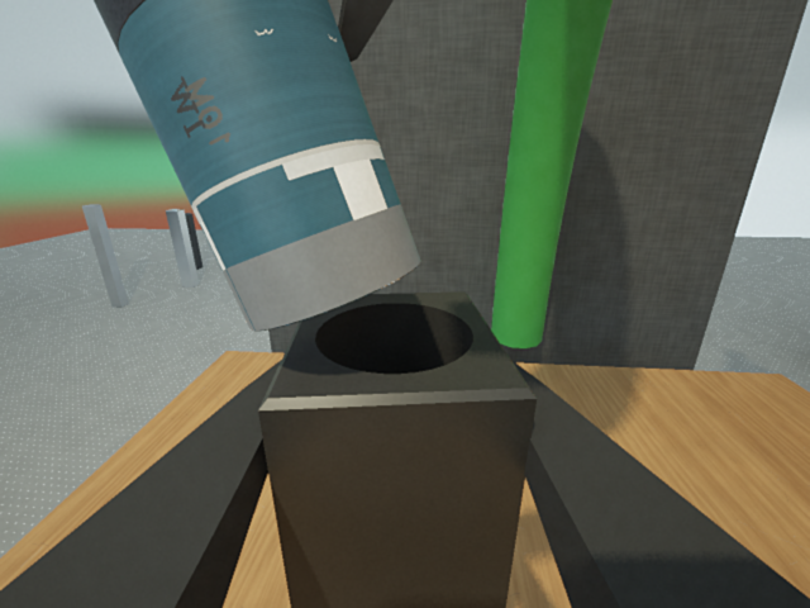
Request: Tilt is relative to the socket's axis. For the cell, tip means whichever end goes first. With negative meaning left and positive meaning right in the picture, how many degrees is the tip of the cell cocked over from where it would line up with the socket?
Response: 19.2°
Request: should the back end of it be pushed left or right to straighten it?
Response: right
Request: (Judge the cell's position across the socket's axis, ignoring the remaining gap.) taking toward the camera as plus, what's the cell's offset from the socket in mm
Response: +6.4 mm
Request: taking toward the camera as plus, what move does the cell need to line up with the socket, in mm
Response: -6.4 mm
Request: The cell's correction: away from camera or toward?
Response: Away from the camera.
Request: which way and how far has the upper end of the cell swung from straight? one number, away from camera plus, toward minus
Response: +9.8°
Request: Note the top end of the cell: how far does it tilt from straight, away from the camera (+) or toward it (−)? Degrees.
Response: 9.8°
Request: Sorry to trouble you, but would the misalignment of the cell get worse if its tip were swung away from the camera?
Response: No
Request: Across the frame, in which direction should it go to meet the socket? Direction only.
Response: right
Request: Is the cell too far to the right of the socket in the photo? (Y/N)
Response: N
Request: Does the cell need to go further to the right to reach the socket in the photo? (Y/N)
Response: Y
